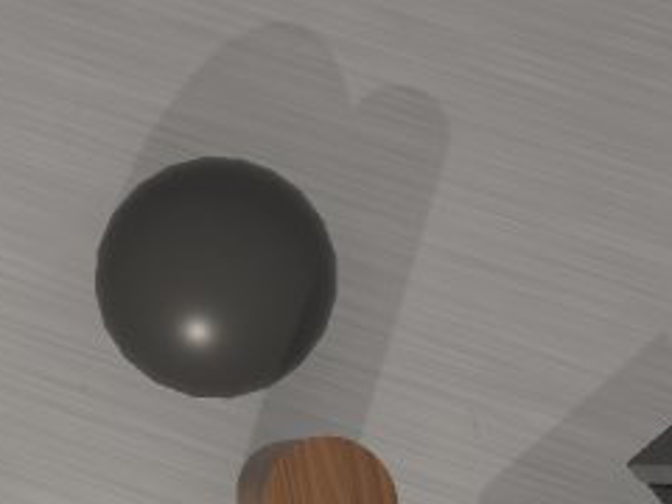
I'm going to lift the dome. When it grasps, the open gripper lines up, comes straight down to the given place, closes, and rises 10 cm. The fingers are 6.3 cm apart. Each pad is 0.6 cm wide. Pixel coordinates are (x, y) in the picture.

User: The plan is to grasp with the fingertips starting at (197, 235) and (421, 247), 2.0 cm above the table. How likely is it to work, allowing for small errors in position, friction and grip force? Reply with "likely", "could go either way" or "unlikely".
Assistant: unlikely
